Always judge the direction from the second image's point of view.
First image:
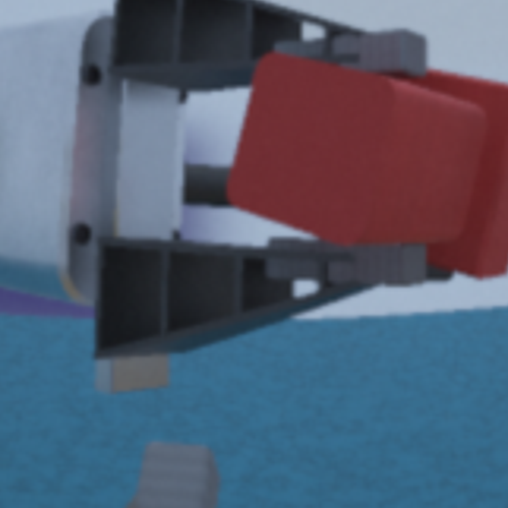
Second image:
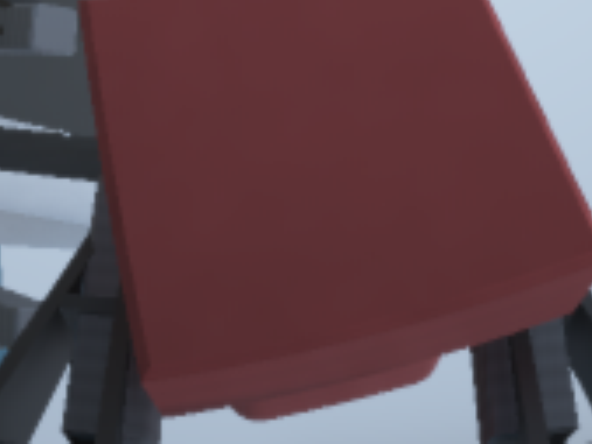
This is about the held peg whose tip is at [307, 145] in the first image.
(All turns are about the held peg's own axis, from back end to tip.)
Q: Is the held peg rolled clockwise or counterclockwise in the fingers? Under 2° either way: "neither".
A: counterclockwise
